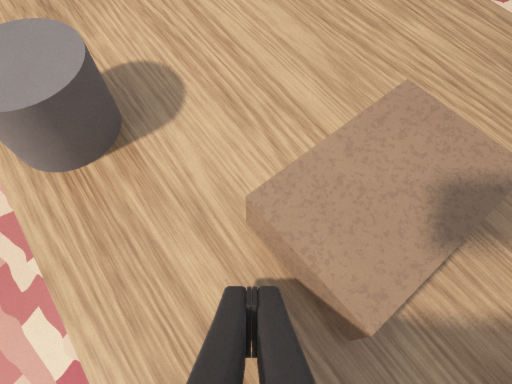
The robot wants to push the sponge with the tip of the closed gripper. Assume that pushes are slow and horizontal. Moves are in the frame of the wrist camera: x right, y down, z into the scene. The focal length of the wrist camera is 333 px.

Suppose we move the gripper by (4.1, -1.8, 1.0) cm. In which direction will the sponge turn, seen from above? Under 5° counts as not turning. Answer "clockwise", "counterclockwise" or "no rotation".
counterclockwise
